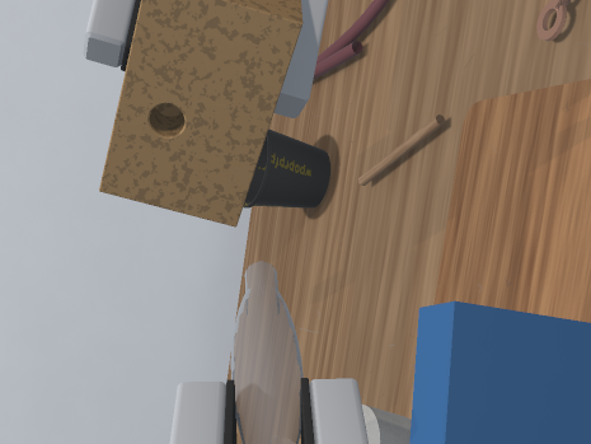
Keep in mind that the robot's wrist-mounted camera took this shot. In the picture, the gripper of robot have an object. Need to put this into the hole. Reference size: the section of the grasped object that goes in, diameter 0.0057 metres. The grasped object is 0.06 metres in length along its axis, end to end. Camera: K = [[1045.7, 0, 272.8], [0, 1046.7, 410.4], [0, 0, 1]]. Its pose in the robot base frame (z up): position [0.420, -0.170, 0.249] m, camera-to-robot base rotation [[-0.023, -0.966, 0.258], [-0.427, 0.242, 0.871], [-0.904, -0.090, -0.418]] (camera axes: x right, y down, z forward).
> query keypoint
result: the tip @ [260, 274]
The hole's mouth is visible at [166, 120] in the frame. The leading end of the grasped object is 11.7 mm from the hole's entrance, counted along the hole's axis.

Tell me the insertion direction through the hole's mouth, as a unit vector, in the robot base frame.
[0.83, 0.50, -0.25]

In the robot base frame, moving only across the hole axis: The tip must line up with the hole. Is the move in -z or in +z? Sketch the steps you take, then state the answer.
Move right ≈ -18.2 mm, along [-0.07, -0.35, -0.93]
Move away from the camera ≈ -22.1 mm, along [-0.56, 0.79, -0.25]
z: -18.2 × -0.93 + -22.1 × -0.25 = 22.5 mm
=> +z

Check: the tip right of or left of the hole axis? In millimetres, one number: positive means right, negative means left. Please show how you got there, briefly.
Tip at [260, 274], hole at [166, 120]
Gap along the axis ≈ 11.7 mm
Pushed straight in, it lands at [260, 239]
Its miss has a component of 101.8 px right
Scale that way ≈ 5.59 px/mm
Offset = 101.8 / 5.59 = 18.2 mm
=> 18.2

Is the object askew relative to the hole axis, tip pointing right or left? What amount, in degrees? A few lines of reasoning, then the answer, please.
Tip at [260, 274]
30 mm back along its center line: [267, 379]
If it were straight, that would be at [260, 381]
The difference has a component of 6.4 px right
At about 6.37 px/mm, that's 6.4 / 6.37 = 1.0 mm
Its back end leans asin(1.0 / 30) = 2° that way, so its tip points left
=> 2° left

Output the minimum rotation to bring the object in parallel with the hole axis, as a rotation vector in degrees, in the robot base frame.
[-1, 1, -1]

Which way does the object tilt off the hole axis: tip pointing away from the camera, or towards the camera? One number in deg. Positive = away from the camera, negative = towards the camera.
1

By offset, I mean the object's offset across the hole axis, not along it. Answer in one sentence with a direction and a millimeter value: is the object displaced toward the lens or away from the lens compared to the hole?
It is displaced 22.1 mm away from the lens.

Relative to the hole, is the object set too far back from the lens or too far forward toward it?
Too far back from the lens, 22.1 mm.

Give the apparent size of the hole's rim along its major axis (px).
36

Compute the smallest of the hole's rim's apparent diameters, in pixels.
32

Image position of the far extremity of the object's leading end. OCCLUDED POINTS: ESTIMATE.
[259, 287]

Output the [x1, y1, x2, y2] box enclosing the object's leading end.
[245, 260, 276, 287]
